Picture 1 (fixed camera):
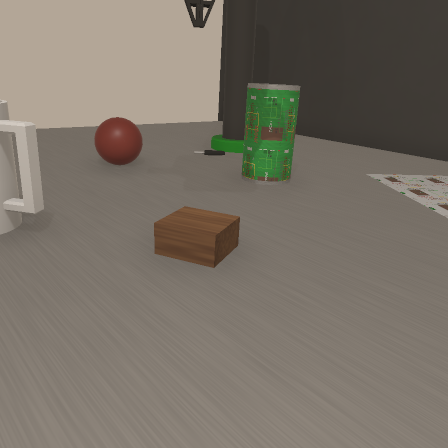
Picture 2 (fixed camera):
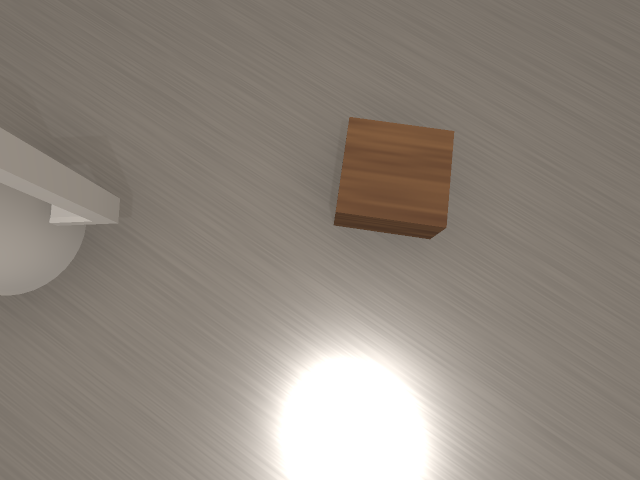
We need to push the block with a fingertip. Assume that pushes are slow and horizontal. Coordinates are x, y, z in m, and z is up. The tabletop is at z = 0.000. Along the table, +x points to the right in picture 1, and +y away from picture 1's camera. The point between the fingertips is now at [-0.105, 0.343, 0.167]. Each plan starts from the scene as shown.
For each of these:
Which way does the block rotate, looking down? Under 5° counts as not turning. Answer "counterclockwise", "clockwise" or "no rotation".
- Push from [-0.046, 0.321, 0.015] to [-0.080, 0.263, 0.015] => clockwise
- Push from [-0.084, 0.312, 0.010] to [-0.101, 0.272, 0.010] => counterclockwise
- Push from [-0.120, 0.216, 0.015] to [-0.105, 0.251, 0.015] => no rotation
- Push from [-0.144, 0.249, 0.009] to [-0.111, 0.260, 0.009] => no rotation
